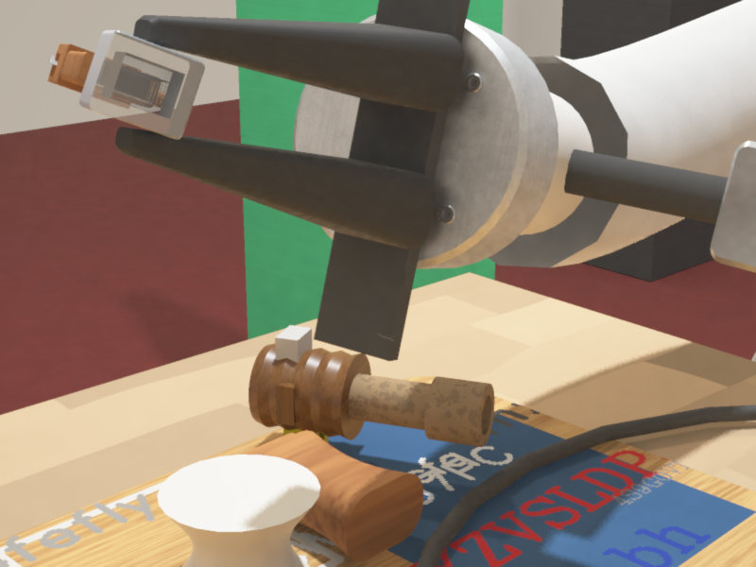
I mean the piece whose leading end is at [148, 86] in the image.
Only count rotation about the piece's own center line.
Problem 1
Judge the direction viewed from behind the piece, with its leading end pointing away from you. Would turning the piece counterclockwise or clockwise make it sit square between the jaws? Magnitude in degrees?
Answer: 8.7 deg clockwise
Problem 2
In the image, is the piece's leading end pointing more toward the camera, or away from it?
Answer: Toward
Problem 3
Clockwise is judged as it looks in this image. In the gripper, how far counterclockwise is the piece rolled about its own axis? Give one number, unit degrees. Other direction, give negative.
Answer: -8.7
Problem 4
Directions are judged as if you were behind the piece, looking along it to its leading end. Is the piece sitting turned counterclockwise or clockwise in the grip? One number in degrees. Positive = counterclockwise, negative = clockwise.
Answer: 8.7
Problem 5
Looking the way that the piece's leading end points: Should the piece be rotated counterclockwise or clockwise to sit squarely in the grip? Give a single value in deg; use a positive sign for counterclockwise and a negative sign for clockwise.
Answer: -8.7
